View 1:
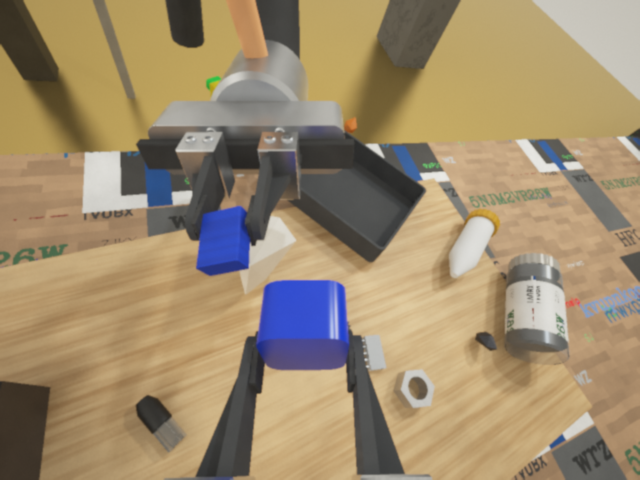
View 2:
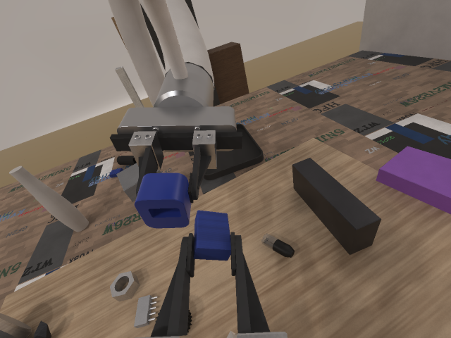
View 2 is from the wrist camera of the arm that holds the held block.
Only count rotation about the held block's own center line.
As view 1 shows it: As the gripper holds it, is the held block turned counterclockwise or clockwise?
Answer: Counterclockwise

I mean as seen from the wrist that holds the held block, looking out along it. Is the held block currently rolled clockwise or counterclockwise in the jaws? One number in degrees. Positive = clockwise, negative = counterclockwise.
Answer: +16
